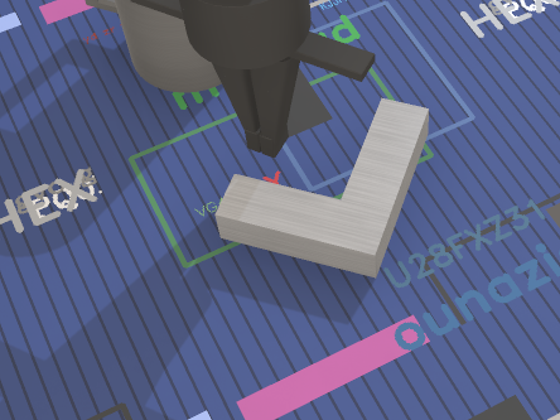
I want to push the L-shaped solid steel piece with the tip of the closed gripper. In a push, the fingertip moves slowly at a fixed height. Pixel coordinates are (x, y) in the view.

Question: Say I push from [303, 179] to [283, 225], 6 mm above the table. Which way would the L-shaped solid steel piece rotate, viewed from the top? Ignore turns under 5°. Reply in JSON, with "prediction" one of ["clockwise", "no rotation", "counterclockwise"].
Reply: {"prediction": "counterclockwise"}
